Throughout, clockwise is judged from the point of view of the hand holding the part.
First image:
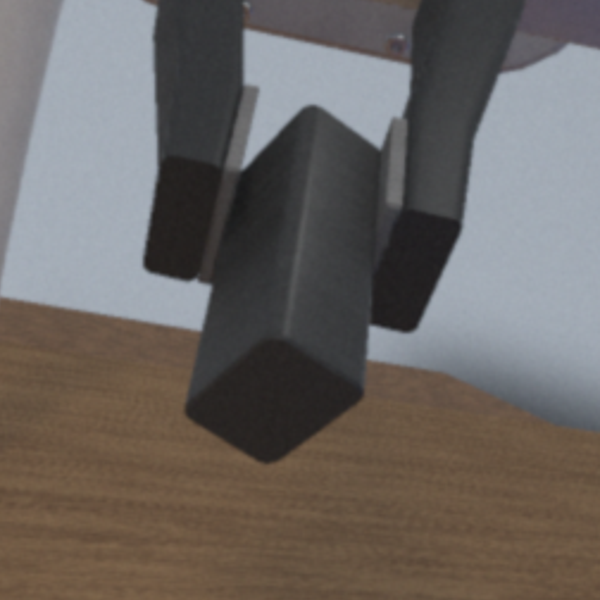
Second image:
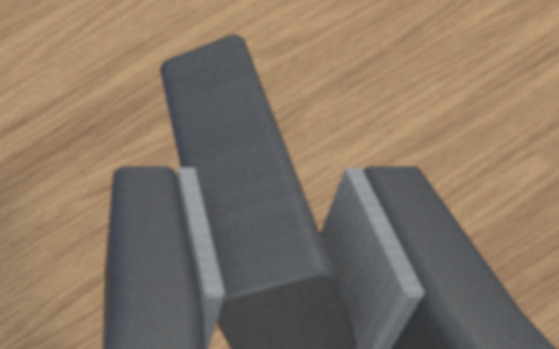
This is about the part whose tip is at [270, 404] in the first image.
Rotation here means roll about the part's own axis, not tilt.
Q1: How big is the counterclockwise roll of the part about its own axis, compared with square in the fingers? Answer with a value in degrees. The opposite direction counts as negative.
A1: 25

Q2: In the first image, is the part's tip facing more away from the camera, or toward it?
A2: toward
